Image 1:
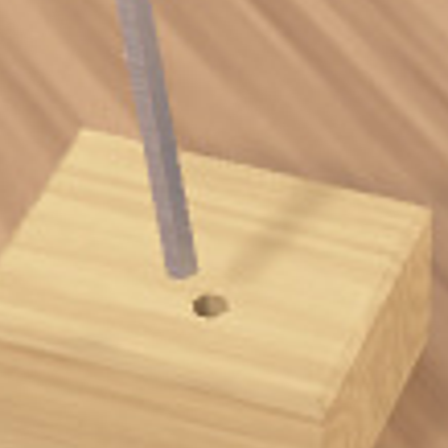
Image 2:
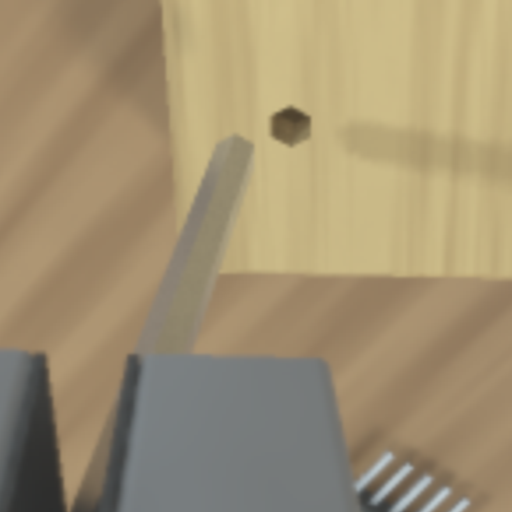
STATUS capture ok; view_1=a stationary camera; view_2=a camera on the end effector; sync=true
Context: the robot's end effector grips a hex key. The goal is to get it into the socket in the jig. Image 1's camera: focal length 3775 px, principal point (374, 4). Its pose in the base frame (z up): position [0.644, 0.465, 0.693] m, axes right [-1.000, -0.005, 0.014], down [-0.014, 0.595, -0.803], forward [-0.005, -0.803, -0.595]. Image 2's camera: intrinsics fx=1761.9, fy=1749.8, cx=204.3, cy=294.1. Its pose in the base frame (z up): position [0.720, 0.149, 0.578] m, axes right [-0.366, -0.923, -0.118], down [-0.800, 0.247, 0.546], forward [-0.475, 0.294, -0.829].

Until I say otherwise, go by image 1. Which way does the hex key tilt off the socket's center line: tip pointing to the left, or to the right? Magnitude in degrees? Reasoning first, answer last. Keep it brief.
Tip at (182, 270)
30 mm back along its center line: (137, 22)
If it were straight, that would be at (177, 23)
The difference has a component of 40.0 px to the left
At about 10.82 px/mm, that's 40.0 / 10.82 = 3.7 mm
Its tail end leans asin(3.7 / 30) = 7° that way, so its tip points to the right
So: Right, 7 degrees

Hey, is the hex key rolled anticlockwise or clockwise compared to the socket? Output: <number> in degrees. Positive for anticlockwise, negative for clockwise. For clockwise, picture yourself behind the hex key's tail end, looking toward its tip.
-1

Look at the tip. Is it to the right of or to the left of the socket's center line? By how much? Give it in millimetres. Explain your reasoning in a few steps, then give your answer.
Tip at (182, 270), socket at (210, 306)
Gap along the axis ≈ 7.3 mm
Pushed straight in, it lands at (183, 327)
Its miss has a component of 27.1 px to the left
Scale that way ≈ 10.14 px/mm
Offset = 27.1 / 10.14 = 2.7 mm
So: Left, 2.7 mm

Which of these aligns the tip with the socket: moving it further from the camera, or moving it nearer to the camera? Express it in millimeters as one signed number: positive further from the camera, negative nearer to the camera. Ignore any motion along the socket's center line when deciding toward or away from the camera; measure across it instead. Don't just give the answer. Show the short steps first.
Image 1: tip at (182, 270), socket at (210, 306)
Image 2: tip at (236, 153), socket at (290, 126)
Let g be the gap along the axis, d the offset away from image 1's camera, and s the offset to the right in image 1
s ≈ -2.7 mm
In image 1 it looks 3.5 mm out along the axis: 0.75 g + 0.66 d = 3.5
In image 2 it looks 2.8 mm out along the axis: 0.47 g - 0.46 d + 0.75 s = 2.8
Solving: g = 7.3 mm, d = -3.0 mm
So: 3.0
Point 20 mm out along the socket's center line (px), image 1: (207, 148)
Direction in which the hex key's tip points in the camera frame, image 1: [0.11, 0.81, 0.58]
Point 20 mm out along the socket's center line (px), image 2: (270, 249)
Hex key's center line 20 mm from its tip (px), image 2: (198, 256)
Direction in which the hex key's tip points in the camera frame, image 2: [0.15, -0.44, 0.89]
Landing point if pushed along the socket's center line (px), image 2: (245, 111)

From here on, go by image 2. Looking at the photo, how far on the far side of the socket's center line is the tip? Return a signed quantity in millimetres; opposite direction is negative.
-0.6
